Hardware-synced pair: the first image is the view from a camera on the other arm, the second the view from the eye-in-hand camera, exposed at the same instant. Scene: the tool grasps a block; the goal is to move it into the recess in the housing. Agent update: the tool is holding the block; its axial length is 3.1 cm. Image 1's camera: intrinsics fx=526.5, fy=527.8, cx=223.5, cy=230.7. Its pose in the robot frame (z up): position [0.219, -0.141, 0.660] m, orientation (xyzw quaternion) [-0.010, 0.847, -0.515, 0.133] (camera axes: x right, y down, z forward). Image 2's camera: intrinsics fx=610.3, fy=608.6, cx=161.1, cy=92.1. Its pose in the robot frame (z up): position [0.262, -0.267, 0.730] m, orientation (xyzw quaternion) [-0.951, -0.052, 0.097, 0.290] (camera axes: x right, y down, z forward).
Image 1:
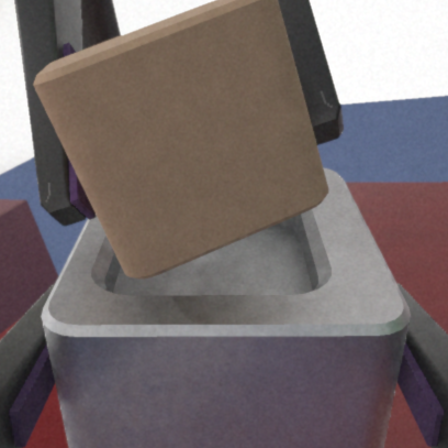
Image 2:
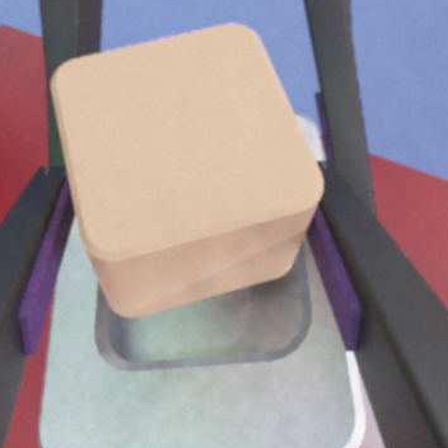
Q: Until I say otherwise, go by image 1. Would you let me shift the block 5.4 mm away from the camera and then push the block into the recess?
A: No. Tilt the block's rear end 18 degrees right and 3 degrees toward the camera, pivoting on its leading end. Roll it 15 degrees clockwise, as seen from its rear end. Then make that move, and push it straight in.
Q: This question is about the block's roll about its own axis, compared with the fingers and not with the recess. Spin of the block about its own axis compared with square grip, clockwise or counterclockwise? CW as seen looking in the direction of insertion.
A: counterclockwise
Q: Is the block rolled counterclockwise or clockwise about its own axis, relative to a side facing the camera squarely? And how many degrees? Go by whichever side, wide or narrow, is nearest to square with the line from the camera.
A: 5 degrees counterclockwise
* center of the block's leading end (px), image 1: x=211, y=208
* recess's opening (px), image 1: x=213, y=233
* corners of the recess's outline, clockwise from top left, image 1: x=131, y=193, x=297, y=193, x=325, y=287, x=96, y=288
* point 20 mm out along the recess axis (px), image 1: x=211, y=131
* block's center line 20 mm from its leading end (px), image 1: x=170, y=99
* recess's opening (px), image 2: x=195, y=252
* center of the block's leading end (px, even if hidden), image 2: x=181, y=209
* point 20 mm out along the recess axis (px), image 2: x=157, y=209
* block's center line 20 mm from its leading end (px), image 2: x=179, y=159
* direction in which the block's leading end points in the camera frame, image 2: [0.04, 0.56, 0.83]
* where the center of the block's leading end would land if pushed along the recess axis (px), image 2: x=195, y=226
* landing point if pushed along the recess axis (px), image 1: x=212, y=247
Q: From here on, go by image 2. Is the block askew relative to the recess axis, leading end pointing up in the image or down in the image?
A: up
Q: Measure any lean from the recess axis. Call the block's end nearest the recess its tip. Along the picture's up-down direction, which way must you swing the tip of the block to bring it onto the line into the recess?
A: Downward
